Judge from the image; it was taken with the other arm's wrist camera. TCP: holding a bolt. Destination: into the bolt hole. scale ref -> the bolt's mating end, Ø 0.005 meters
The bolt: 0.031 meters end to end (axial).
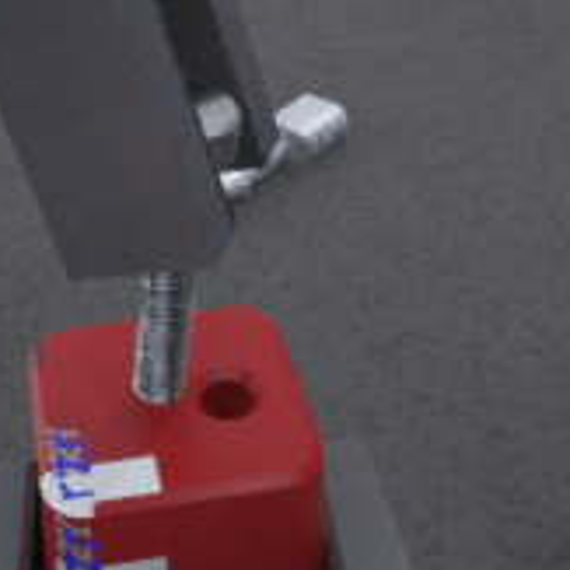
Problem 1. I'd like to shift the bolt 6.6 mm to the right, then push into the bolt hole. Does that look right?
Not yet. Swing the bolt's rear end 8° to the left, pivoting on its tip. Then make that move, and push it straight in.
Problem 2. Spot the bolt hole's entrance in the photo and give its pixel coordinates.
(226, 392)
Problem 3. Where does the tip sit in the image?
(158, 387)
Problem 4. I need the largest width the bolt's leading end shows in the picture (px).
50
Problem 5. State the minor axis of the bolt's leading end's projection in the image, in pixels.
35
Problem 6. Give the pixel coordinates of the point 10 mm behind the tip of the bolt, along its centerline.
(167, 301)
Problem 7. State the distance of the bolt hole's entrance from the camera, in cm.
13.3 cm
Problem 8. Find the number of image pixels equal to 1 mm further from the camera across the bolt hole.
7.5
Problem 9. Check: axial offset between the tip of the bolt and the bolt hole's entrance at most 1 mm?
yes
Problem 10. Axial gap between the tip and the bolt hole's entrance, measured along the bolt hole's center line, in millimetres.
0.4 mm
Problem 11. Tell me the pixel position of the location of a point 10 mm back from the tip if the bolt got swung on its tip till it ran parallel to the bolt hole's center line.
(153, 301)
